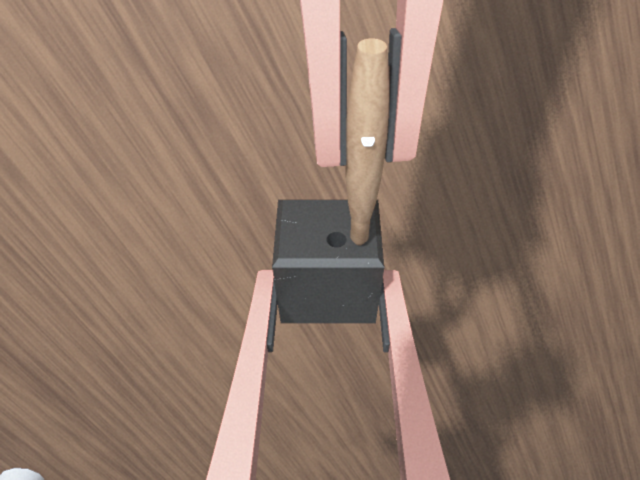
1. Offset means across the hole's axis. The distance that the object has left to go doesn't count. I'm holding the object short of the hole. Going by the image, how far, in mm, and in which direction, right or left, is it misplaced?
7 mm, right
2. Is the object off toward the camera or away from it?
toward
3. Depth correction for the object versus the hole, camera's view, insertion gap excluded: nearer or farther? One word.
farther
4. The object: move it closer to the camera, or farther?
Farther
